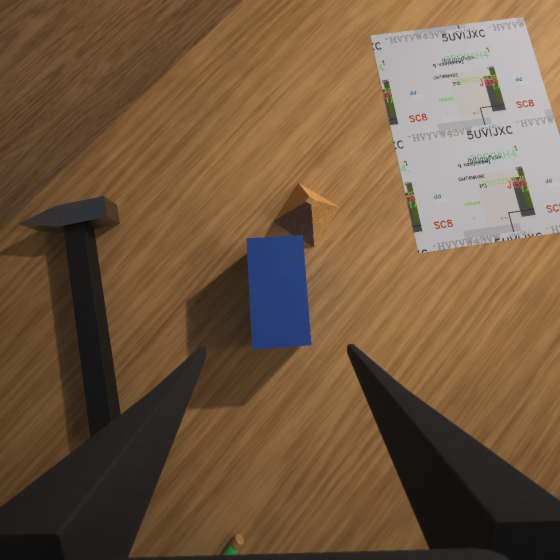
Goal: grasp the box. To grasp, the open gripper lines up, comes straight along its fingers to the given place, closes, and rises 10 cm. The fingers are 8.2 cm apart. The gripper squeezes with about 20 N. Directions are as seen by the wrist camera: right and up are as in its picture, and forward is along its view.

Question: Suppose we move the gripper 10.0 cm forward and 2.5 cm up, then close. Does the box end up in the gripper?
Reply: No.

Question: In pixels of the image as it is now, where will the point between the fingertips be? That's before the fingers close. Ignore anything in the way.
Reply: [278, 296]

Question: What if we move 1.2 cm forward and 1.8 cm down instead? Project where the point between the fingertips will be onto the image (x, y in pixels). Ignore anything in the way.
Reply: [277, 373]

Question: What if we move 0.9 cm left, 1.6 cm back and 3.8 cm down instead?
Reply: [259, 428]

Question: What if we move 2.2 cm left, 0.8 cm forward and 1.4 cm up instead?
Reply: [241, 322]

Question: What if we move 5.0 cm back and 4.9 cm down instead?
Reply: [275, 503]
